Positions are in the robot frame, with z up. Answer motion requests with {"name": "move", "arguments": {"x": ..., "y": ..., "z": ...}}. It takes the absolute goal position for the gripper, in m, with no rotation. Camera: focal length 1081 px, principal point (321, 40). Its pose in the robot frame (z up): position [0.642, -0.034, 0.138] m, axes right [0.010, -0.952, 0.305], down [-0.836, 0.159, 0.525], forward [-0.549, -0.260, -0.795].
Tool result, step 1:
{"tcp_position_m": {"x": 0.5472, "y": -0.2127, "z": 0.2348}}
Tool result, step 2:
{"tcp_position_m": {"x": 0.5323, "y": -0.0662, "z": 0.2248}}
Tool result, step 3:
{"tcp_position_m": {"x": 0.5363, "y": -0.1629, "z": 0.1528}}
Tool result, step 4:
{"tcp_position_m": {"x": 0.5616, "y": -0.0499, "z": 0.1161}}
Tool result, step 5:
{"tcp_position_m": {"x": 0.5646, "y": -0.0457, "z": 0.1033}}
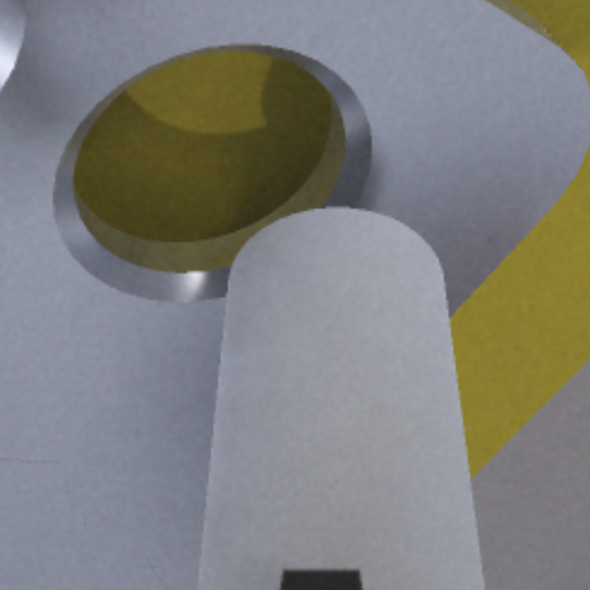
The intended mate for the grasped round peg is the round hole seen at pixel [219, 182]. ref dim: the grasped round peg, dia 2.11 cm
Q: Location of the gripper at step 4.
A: {"x": 0.5616, "y": -0.0499, "z": 0.1161}
